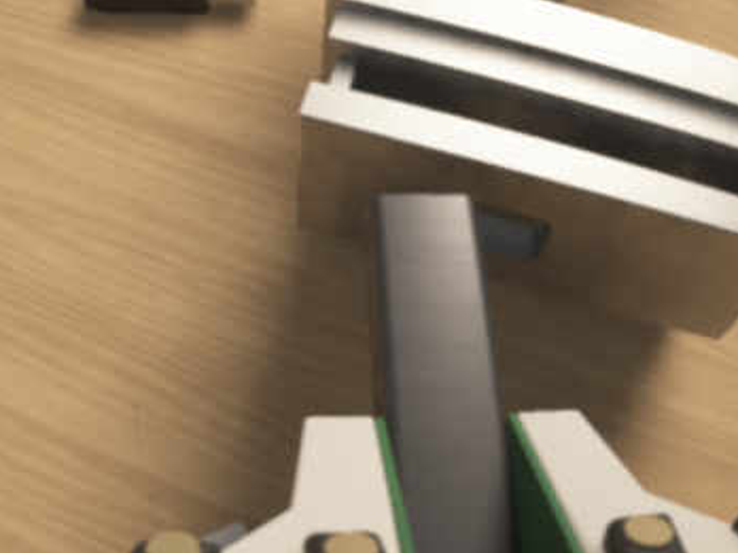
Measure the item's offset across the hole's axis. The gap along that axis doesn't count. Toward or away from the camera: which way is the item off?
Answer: Toward the camera
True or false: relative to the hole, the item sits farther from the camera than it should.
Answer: False
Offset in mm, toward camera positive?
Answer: 13.7 mm
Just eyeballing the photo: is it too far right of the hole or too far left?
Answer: It's too far left.
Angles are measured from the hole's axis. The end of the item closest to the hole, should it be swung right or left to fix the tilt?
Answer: It should be swung right.
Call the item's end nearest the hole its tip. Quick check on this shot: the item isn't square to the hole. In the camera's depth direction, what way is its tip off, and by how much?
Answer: Away from the camera, 1.9°
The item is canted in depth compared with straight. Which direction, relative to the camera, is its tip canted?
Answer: Away from the camera
